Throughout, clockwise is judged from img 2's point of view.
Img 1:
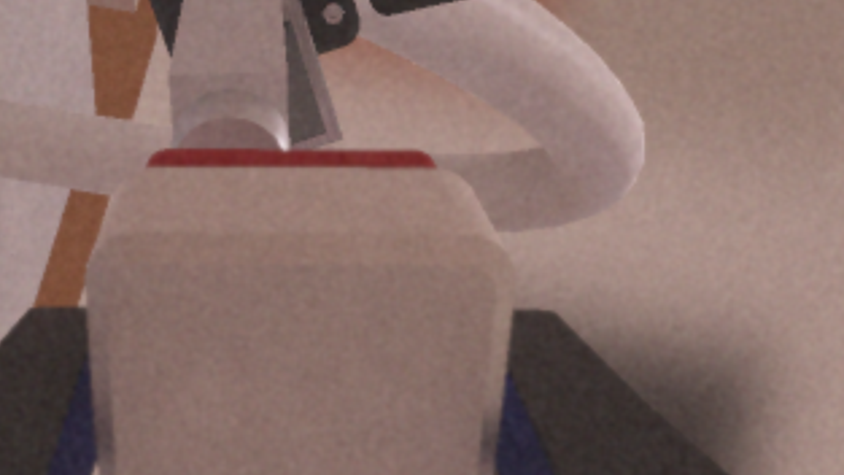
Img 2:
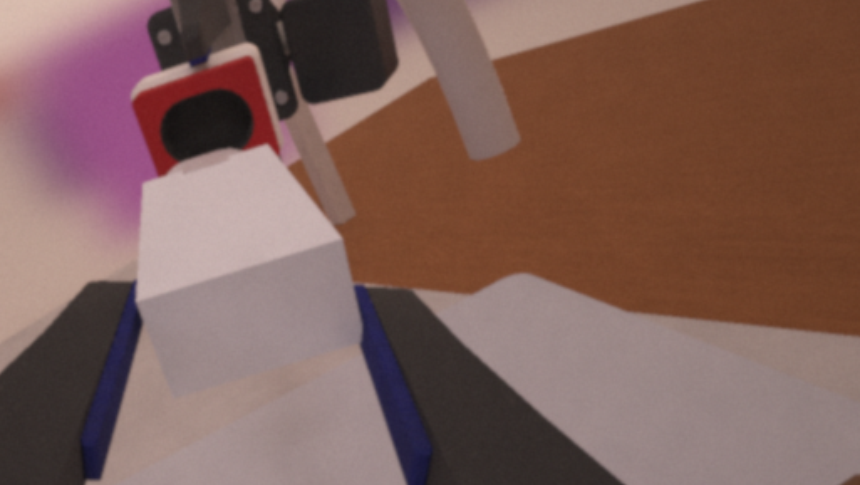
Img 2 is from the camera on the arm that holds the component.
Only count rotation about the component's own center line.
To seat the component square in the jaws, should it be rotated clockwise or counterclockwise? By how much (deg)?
clockwise, 17°
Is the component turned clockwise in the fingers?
no
